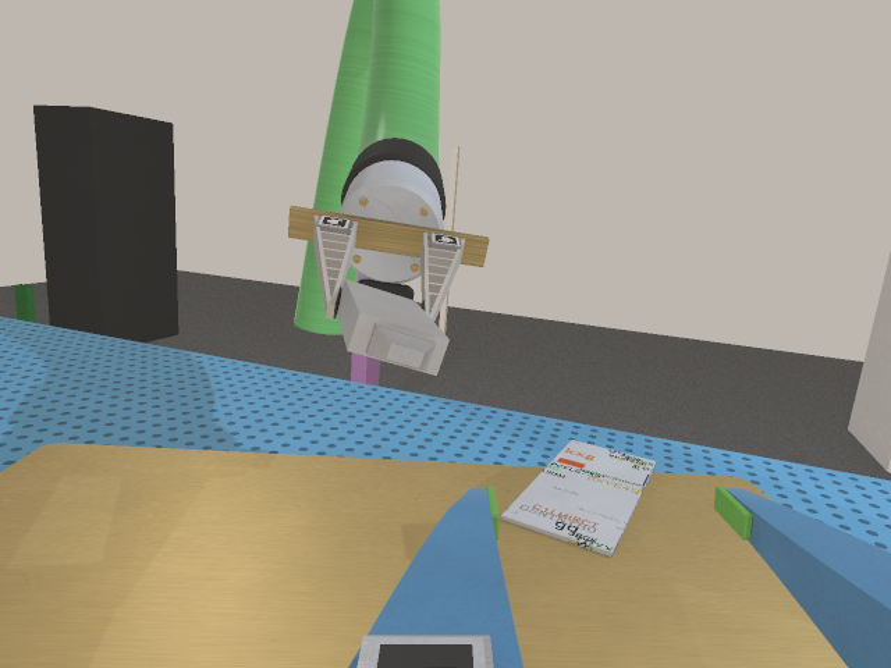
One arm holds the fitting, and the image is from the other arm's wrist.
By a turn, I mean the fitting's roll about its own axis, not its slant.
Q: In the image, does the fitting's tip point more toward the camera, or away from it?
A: toward
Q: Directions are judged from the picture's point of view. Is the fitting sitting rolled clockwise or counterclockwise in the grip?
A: clockwise
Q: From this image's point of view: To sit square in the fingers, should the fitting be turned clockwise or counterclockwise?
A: counterclockwise
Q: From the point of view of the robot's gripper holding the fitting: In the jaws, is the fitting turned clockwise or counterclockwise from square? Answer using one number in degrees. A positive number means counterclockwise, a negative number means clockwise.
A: 10
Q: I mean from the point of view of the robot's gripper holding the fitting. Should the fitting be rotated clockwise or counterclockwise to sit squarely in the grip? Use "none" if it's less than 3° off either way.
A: clockwise
